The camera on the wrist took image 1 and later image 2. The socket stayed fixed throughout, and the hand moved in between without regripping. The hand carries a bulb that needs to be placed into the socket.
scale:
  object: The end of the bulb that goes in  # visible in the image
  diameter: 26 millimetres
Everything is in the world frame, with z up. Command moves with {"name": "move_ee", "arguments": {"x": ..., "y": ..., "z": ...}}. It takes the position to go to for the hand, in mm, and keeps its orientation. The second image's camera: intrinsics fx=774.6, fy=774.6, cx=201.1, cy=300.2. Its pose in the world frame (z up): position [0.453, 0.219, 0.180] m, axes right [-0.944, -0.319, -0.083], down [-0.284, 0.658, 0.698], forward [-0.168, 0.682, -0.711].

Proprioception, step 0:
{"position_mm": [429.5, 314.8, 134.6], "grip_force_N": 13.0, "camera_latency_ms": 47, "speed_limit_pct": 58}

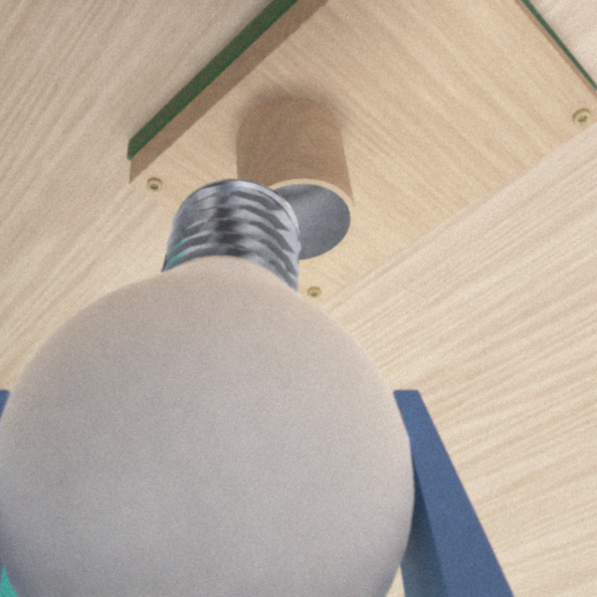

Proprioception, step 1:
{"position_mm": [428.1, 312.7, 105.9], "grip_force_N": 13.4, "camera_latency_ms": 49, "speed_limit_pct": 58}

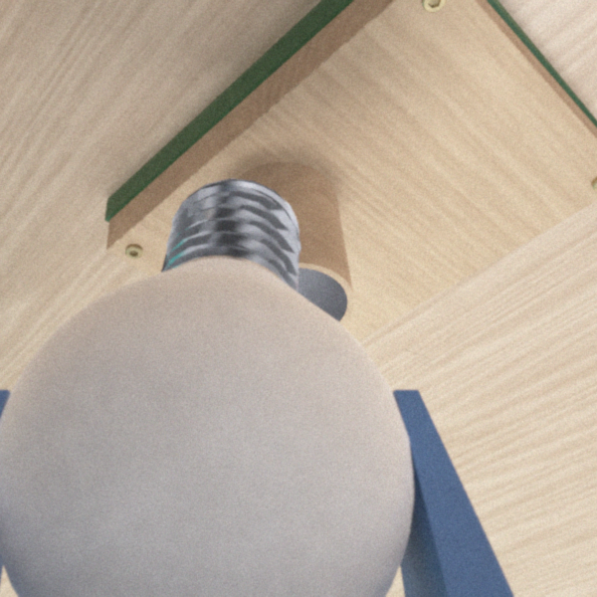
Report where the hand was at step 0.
[429.5, 314.8, 134.6]
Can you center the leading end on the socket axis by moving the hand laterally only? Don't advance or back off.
{"name": "move_ee", "arguments": {"x": 407.2, "y": 334.4, "z": 102.8}}
